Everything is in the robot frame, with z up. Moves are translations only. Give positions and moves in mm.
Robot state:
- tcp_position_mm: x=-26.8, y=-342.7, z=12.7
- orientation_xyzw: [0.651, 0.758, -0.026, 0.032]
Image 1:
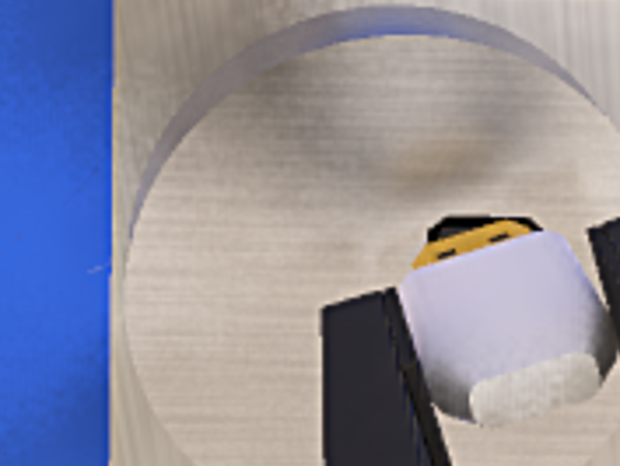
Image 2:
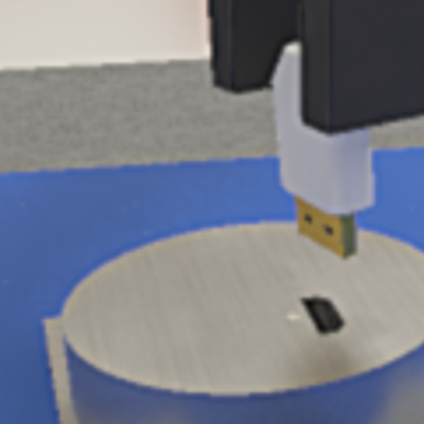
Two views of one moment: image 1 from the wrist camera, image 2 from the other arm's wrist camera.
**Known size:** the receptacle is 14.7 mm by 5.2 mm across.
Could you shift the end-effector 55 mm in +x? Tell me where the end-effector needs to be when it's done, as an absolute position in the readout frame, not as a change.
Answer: x=28.2, y=-342.7, z=12.7
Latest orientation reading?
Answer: [0.651, 0.758, -0.026, 0.032]
